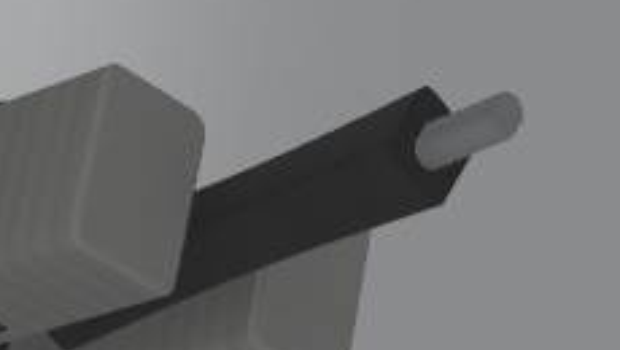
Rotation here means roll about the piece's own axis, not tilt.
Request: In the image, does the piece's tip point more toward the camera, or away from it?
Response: Toward
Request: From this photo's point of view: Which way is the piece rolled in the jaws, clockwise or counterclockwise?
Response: Clockwise
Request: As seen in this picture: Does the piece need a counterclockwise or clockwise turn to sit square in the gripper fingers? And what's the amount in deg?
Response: Counterclockwise, 24°
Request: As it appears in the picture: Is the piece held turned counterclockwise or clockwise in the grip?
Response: Clockwise
